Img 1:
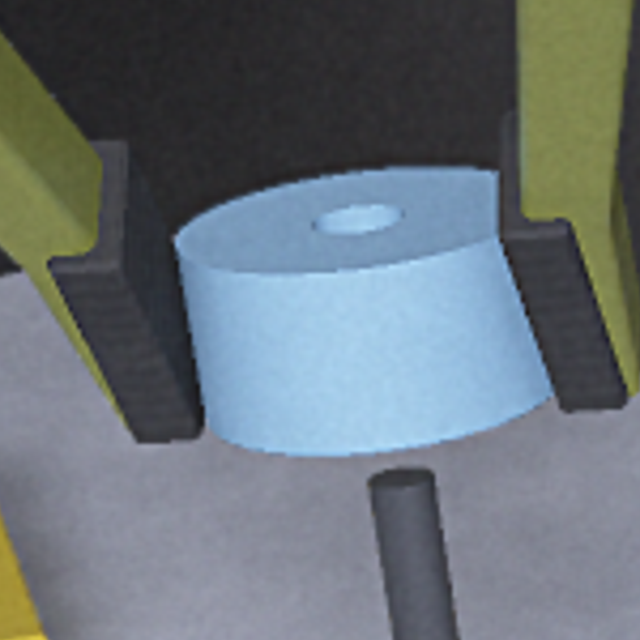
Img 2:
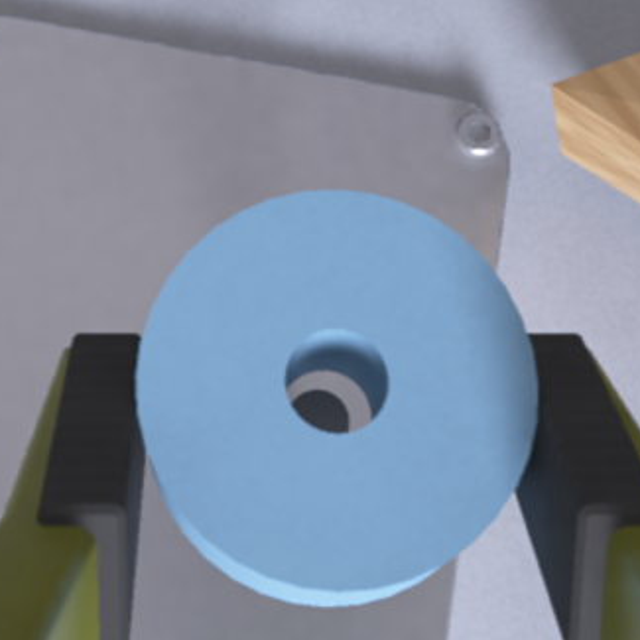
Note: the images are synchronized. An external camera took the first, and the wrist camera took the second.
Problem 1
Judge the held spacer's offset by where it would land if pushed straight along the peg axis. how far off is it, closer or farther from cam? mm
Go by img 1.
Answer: closer, 1.0 mm
